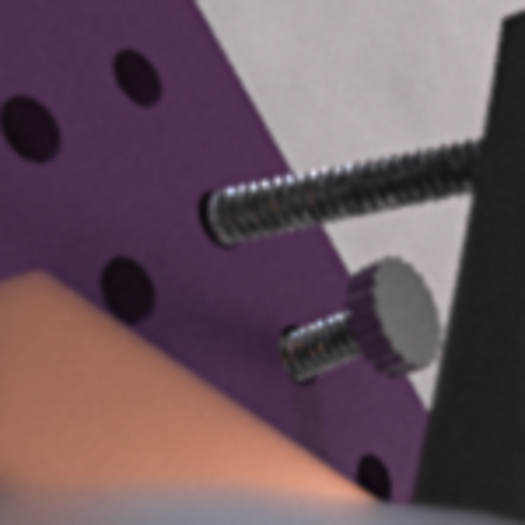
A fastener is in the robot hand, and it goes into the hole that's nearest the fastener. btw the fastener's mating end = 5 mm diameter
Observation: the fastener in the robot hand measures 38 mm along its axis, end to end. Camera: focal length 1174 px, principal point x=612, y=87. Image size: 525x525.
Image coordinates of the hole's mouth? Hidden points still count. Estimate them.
x=128, y=290
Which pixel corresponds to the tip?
x=222, y=217
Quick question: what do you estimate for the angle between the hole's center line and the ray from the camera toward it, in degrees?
49
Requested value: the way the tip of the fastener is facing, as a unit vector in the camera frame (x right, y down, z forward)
[-0.96, 0.20, 0.19]
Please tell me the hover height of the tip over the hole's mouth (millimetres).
9.1
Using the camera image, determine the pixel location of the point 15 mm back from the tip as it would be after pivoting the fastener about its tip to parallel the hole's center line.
x=356, y=157
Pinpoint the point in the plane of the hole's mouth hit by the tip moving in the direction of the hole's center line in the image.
x=145, y=252
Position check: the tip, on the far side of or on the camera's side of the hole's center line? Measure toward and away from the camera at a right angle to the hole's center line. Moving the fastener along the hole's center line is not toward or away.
Far side
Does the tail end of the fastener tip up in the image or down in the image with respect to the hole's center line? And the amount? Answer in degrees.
12° down
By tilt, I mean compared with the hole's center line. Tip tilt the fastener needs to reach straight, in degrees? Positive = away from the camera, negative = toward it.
+5°
